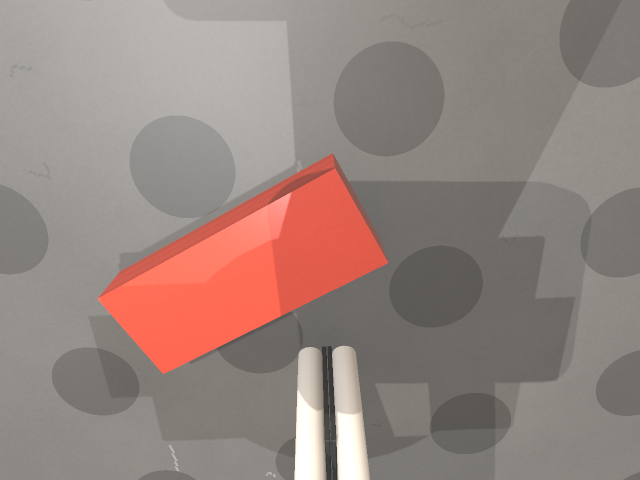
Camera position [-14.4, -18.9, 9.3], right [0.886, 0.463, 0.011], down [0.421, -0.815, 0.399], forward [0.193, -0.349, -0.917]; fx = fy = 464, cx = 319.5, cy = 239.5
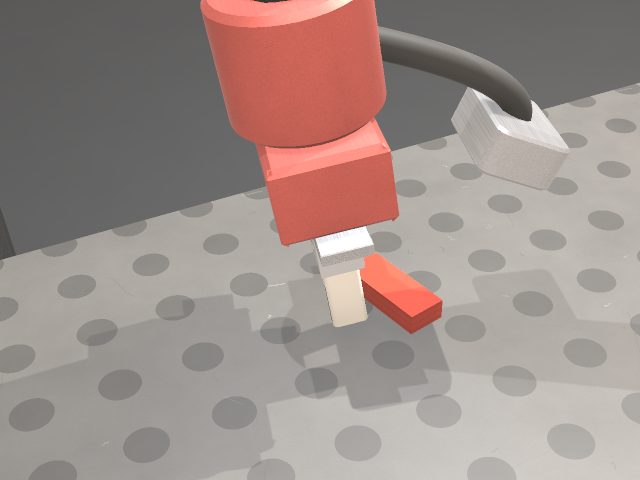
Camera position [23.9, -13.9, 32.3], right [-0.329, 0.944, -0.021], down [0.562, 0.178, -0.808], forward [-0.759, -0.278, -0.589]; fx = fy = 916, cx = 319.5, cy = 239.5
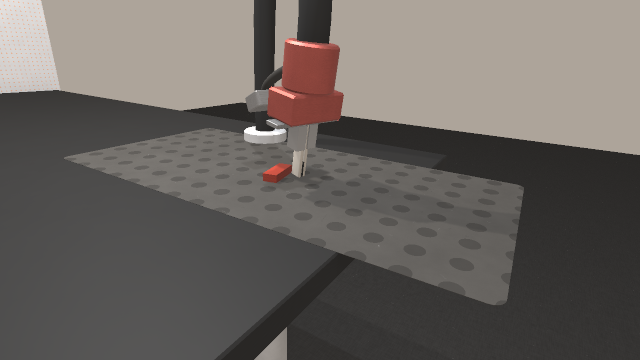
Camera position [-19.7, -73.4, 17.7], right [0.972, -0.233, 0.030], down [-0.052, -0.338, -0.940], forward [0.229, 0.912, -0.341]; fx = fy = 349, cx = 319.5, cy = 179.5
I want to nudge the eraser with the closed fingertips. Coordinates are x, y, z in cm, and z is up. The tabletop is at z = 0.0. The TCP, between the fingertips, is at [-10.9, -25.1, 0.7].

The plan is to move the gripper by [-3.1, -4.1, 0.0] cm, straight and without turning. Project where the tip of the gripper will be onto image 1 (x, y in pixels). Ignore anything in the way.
[141, 448]

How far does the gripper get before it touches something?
All the way
